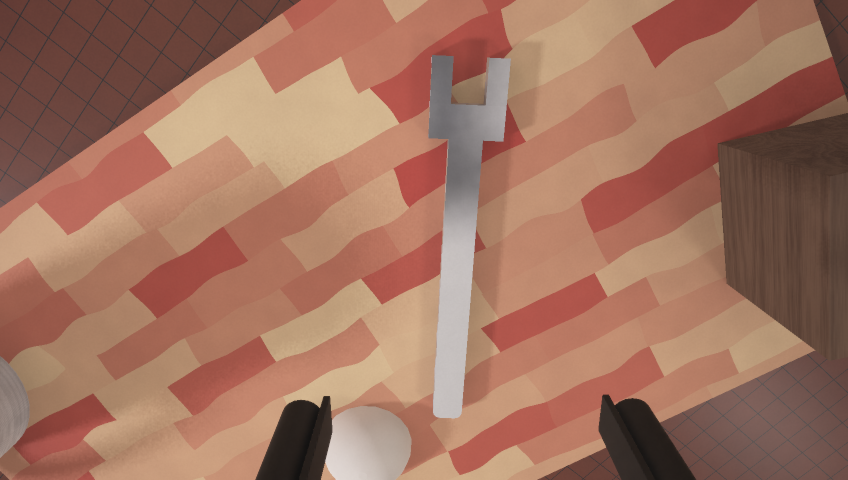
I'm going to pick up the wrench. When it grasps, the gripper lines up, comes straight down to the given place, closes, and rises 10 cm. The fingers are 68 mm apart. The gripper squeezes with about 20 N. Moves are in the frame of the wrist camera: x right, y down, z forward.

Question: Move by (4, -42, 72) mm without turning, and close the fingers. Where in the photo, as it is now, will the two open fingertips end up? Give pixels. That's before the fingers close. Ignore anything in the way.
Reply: (372, 245) and (547, 244)

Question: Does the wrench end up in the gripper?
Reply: No
